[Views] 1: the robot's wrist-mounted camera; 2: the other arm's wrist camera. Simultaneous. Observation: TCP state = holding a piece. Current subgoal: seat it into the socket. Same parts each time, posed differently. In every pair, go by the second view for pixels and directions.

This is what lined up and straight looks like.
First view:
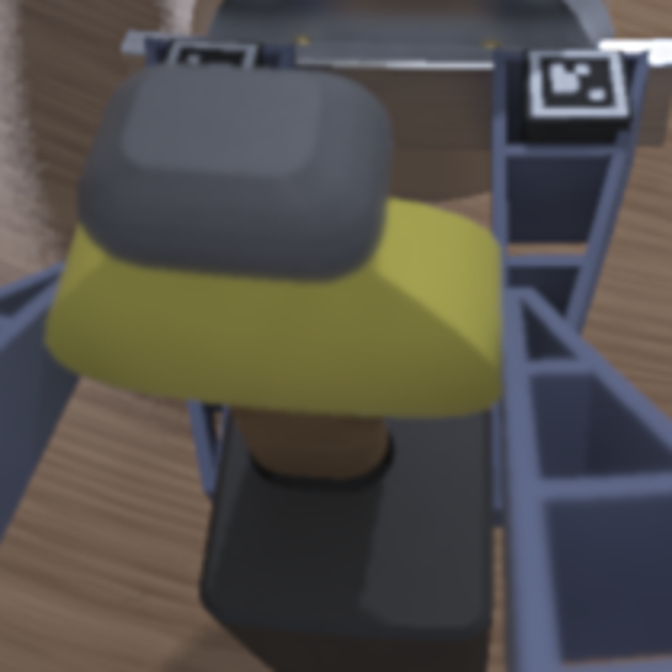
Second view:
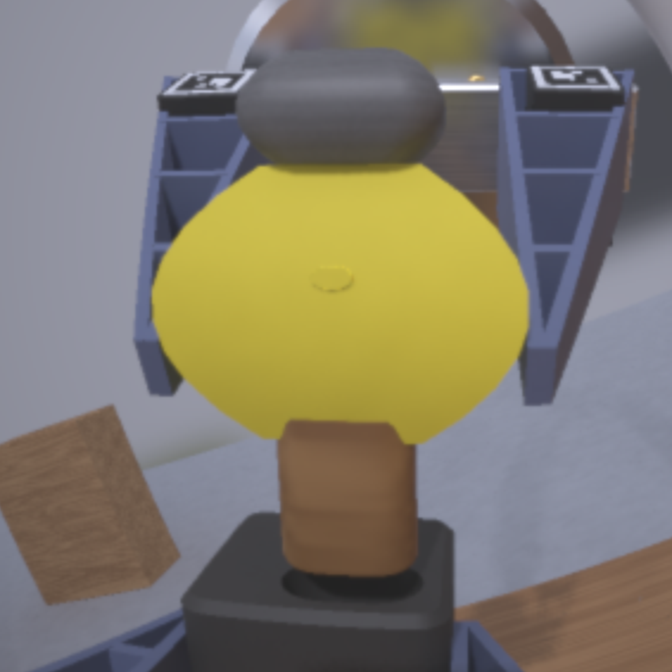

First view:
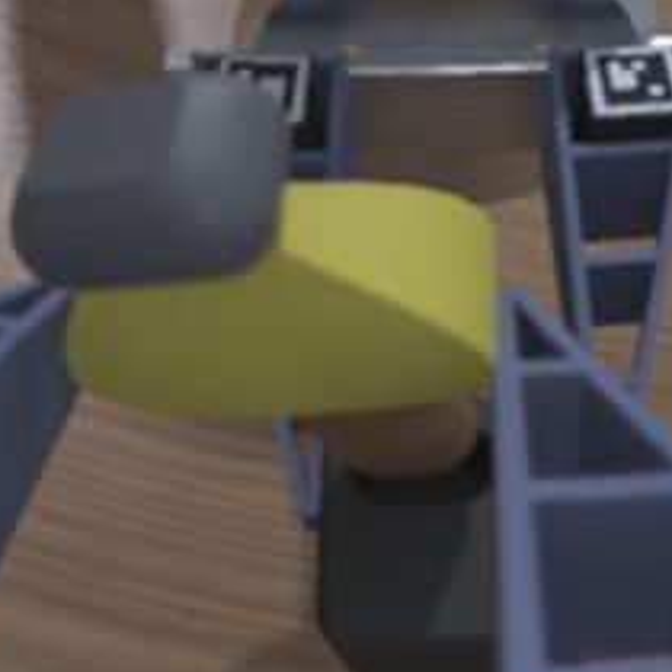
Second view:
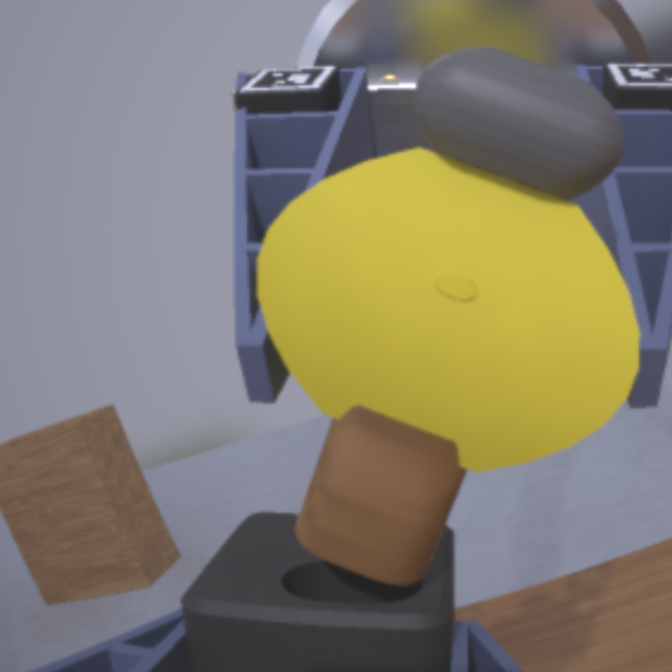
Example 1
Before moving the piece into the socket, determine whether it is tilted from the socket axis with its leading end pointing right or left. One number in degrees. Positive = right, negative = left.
-20

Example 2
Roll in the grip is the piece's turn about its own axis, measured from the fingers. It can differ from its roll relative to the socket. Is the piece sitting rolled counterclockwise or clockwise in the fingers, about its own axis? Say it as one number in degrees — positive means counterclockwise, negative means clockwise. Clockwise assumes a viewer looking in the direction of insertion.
0

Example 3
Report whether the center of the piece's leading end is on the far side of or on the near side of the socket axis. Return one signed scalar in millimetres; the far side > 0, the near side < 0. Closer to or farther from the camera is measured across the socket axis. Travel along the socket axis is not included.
-2.0

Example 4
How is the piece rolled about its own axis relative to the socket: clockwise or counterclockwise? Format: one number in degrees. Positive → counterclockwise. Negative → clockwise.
-3

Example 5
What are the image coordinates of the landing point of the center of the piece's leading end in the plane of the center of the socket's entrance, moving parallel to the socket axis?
[360, 587]

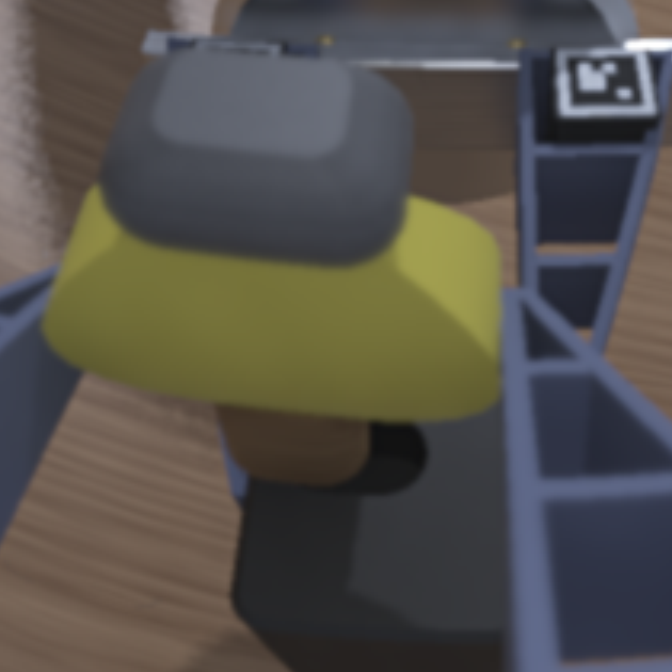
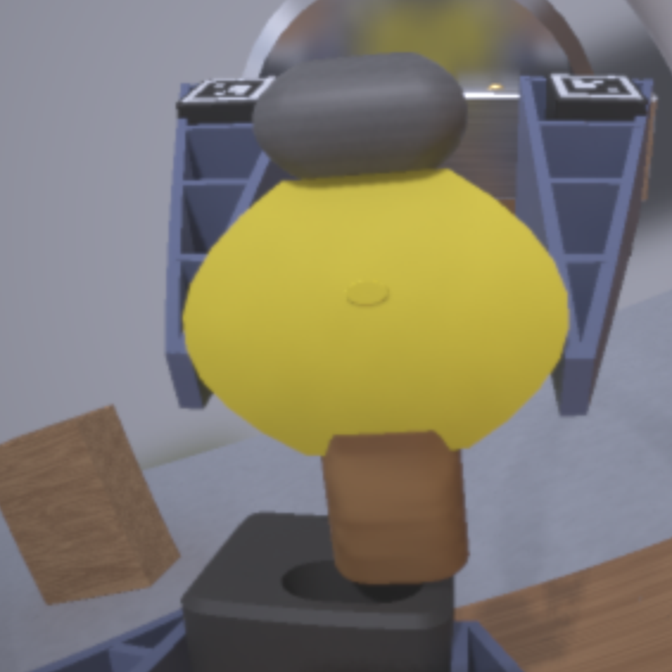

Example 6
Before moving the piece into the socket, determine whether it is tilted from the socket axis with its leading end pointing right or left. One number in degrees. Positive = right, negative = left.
4

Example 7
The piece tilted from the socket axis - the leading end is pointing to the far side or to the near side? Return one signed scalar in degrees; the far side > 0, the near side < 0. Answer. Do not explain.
2

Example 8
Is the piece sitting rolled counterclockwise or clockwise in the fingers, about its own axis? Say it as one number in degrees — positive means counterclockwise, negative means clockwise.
0

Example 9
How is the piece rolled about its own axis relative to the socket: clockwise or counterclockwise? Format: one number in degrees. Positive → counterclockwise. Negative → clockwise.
0

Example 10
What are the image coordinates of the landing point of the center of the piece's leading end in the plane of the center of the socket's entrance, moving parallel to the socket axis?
[403, 580]

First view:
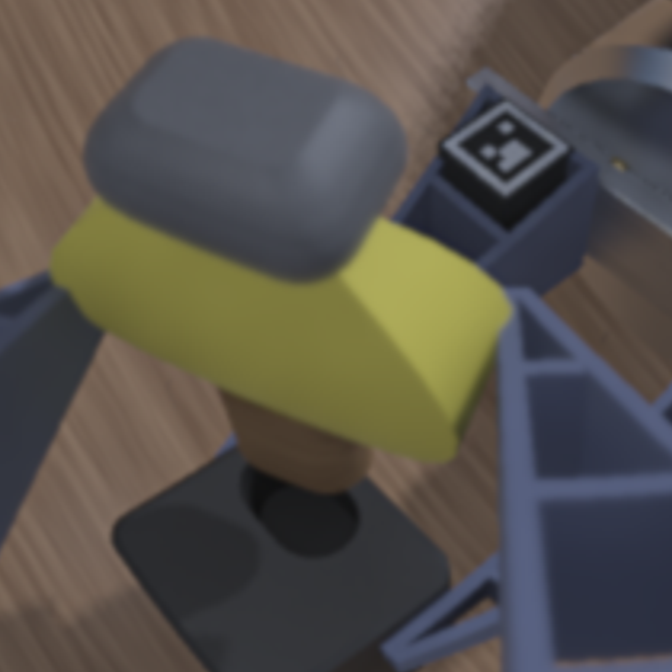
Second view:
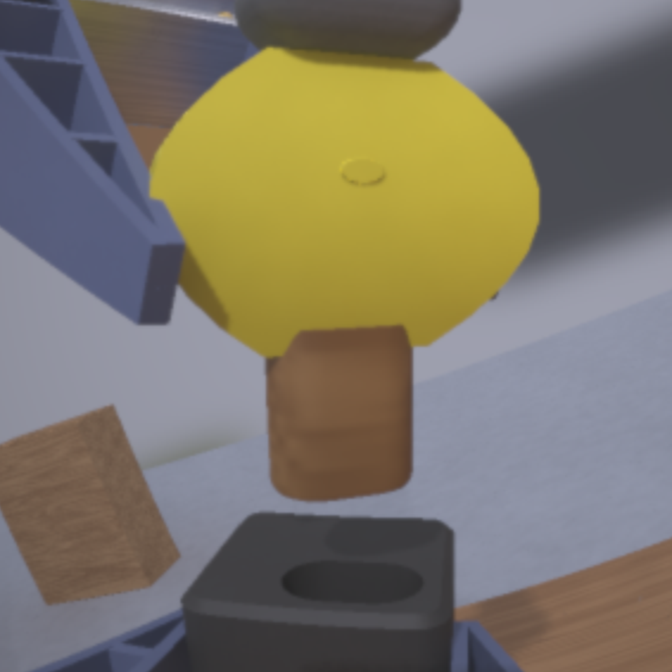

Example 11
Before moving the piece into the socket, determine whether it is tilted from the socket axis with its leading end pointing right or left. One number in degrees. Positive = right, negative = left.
0

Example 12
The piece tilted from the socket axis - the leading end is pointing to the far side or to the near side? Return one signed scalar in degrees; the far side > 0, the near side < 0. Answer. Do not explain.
4

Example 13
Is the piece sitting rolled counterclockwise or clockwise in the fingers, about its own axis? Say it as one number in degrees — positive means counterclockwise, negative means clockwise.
-19

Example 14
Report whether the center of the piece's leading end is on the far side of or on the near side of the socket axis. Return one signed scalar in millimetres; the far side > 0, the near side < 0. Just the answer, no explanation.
-3.6

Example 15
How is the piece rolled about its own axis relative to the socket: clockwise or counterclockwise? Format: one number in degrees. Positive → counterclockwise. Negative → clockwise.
27

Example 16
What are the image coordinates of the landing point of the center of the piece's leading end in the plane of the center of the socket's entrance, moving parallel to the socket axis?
[347, 593]
